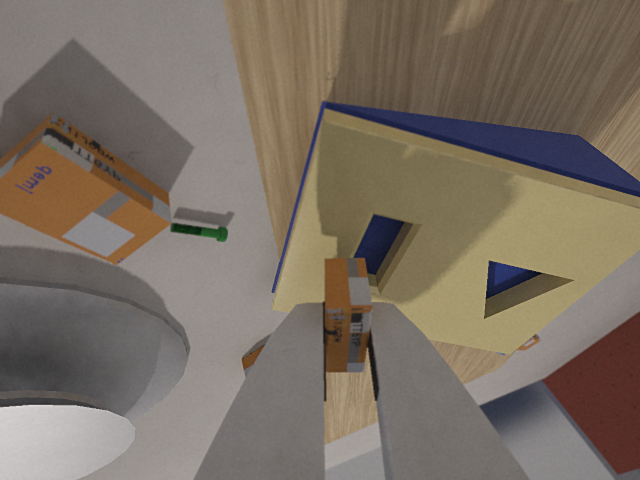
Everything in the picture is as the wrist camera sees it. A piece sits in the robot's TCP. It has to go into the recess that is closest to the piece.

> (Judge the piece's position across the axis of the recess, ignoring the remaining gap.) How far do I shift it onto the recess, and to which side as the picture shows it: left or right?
11.5 mm to the right
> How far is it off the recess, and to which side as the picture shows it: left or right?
11.5 mm to the left
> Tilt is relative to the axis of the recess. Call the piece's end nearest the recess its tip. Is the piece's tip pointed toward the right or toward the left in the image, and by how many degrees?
Toward the left, 2°
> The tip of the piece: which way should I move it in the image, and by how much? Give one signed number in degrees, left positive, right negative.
-2°
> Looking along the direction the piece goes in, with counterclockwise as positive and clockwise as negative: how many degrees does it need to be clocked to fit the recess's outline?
-15°
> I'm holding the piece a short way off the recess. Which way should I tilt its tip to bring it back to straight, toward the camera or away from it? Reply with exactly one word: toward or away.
toward
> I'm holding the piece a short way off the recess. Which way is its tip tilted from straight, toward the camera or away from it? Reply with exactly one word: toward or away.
away
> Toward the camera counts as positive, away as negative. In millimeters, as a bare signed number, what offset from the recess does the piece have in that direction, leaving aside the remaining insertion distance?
-5.4
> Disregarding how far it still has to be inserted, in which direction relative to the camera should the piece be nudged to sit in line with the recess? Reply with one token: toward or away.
toward
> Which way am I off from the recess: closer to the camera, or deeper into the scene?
Deeper into the scene.
